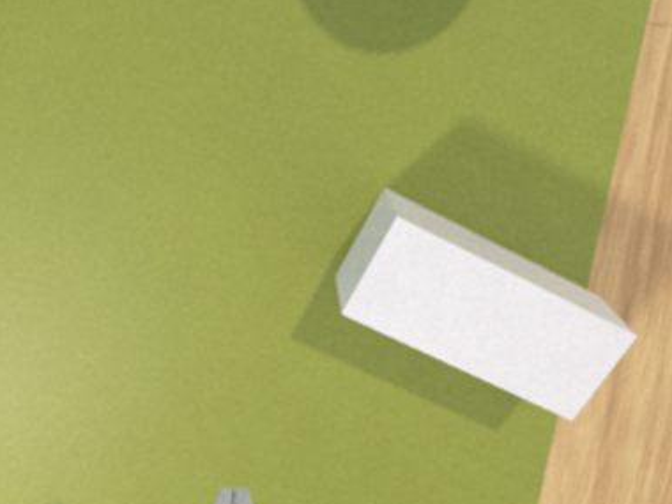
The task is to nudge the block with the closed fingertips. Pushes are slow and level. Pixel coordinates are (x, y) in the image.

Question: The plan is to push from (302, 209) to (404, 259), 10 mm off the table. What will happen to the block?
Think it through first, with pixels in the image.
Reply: In the image, it goes mostly right.
The center of mass is at (478, 304). Projected to the push's height, it's at (473, 295).
The push's line passes through the center of mass.
Pushing right, through the center of mass, slides it with almost no turn.
Answer: It slides along with almost no turn.
